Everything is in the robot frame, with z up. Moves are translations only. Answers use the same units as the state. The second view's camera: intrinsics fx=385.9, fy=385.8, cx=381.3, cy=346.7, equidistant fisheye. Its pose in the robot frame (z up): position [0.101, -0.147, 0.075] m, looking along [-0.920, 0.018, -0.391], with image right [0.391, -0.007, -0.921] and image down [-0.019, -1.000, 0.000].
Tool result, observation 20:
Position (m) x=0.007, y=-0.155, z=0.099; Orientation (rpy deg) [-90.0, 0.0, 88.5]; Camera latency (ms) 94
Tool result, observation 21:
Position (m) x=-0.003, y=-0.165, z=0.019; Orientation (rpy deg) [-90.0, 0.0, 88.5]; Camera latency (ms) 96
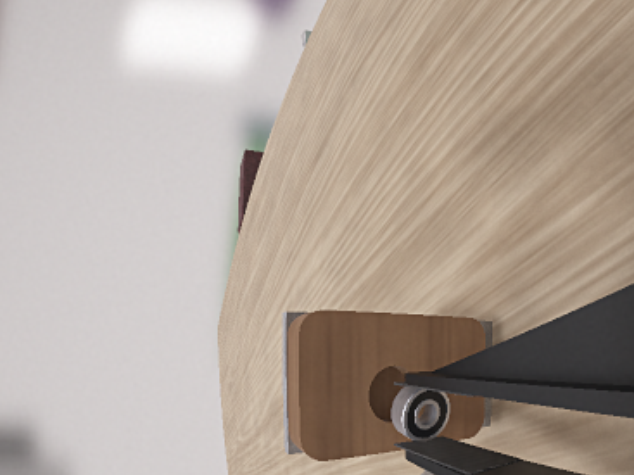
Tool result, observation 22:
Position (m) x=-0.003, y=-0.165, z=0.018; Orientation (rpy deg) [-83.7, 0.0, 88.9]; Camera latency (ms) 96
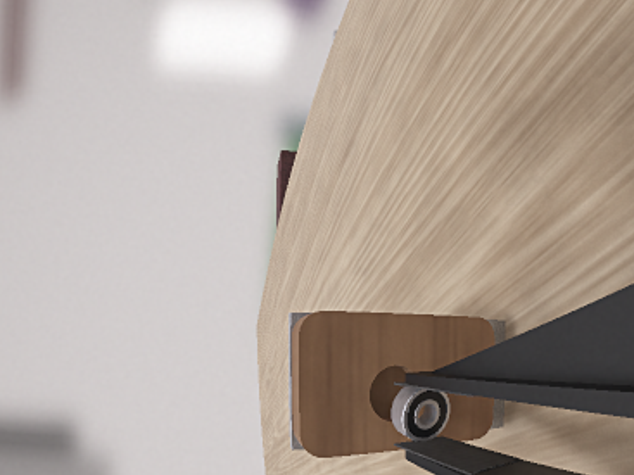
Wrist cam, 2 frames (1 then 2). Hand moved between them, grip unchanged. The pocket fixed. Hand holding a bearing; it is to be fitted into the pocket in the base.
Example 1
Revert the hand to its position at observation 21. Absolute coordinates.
x=-0.003, y=-0.165, z=0.019
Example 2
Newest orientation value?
[-83.7, 0.0, 88.9]
